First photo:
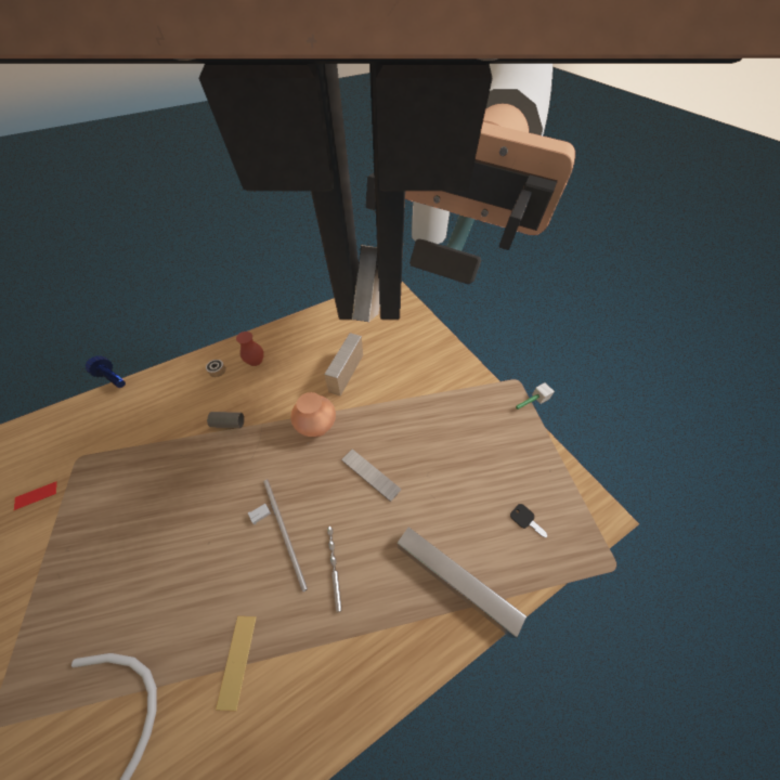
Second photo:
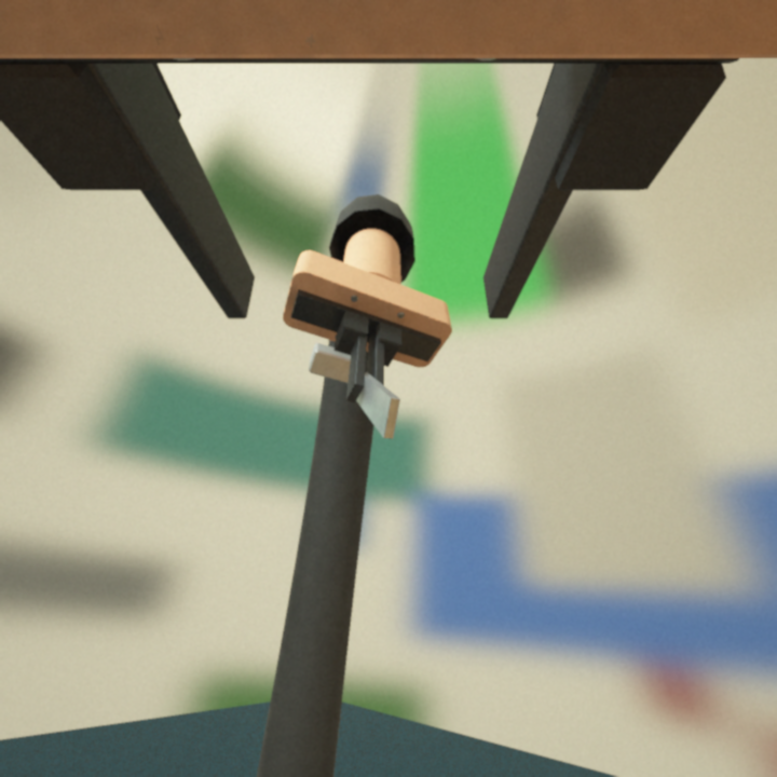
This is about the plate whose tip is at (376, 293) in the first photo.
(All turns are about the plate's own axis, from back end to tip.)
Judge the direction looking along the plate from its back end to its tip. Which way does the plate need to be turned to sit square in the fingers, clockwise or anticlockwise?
anticlockwise

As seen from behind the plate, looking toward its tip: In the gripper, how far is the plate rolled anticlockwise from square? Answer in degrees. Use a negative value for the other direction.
-8

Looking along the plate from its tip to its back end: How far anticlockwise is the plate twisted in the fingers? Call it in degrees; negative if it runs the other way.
+8

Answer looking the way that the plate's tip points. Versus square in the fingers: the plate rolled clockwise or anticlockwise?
clockwise
